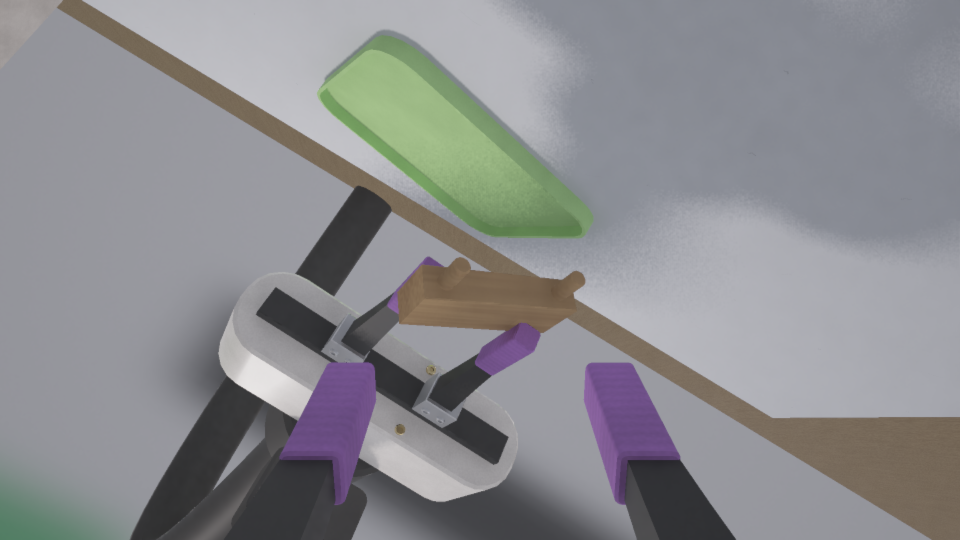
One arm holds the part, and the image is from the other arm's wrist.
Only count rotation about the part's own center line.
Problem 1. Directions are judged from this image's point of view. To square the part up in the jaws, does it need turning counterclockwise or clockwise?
clockwise
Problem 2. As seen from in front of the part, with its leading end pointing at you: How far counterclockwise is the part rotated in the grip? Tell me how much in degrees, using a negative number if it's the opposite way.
32
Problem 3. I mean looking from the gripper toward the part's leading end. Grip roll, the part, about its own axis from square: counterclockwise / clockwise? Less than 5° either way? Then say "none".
clockwise
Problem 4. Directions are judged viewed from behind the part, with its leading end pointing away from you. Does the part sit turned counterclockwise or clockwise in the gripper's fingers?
clockwise
